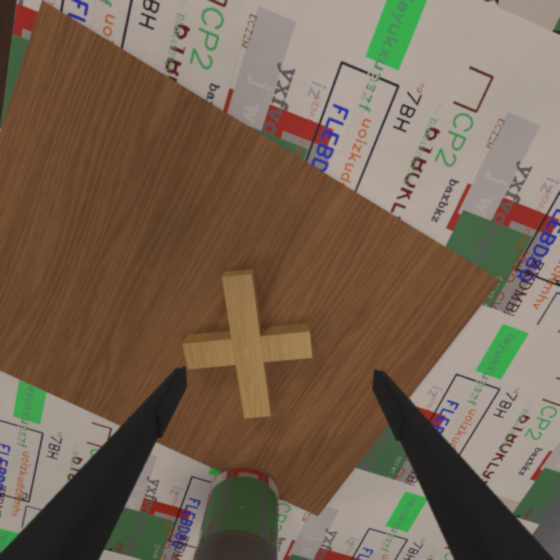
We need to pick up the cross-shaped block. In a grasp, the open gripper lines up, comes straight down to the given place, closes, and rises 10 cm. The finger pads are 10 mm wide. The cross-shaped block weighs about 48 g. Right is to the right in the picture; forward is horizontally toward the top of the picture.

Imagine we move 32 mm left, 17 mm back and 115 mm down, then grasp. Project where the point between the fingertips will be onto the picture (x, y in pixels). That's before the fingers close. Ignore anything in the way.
[240, 316]

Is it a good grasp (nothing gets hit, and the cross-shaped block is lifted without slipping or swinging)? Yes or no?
Yes
